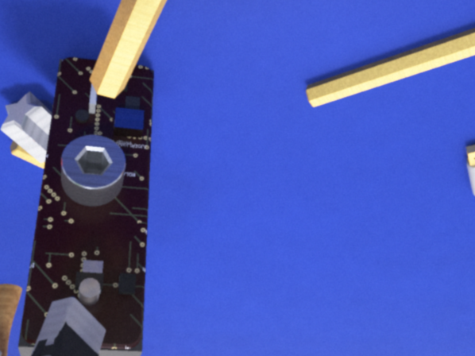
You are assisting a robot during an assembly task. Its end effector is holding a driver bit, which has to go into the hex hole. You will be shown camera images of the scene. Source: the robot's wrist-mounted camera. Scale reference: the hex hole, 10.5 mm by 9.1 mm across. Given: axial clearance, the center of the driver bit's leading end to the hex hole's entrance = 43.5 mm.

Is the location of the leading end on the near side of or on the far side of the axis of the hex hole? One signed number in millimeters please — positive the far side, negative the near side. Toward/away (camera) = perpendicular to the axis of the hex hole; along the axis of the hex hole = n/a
-2.1
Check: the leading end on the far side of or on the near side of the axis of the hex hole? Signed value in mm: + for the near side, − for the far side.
2.1
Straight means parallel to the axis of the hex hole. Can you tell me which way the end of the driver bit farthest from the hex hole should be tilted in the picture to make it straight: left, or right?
Left
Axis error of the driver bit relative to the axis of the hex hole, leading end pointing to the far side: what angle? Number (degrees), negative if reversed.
0
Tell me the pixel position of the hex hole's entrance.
(93, 160)
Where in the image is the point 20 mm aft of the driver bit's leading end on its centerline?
(127, 37)
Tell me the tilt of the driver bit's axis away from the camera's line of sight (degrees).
40
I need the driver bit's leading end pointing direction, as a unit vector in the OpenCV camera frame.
[-0.39, 0.47, 0.79]
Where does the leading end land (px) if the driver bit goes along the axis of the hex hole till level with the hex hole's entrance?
(99, 166)
